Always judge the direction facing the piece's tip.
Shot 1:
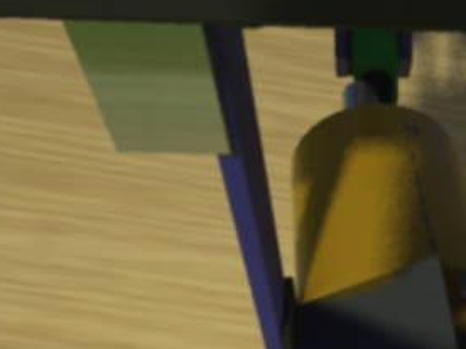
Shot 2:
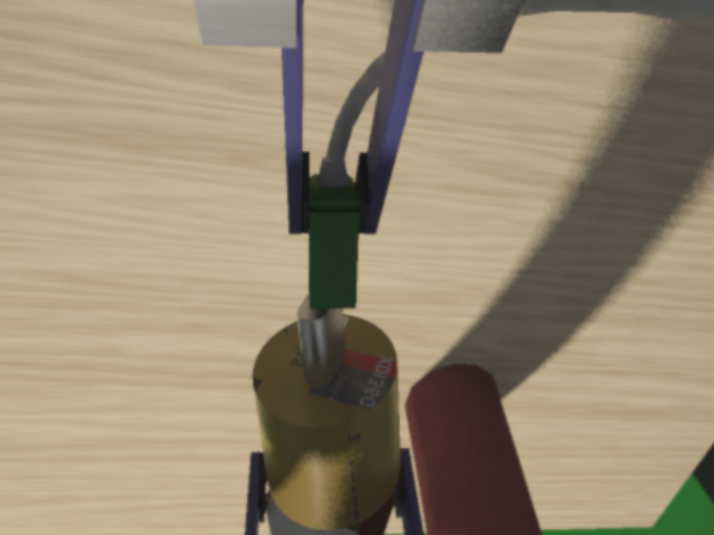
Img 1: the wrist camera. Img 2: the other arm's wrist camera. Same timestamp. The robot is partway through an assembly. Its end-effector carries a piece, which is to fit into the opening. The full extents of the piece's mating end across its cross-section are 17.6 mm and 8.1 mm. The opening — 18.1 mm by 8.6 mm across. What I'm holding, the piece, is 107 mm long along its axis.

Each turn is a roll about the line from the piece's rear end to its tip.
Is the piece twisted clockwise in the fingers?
yes
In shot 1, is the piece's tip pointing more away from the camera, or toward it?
away
